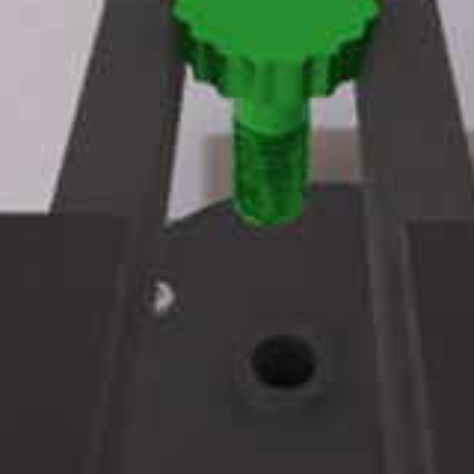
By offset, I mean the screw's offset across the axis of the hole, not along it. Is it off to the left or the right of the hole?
left
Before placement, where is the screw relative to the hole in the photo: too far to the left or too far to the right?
It's too far to the left.
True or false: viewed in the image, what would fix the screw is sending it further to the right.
True
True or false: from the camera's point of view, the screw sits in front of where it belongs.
True
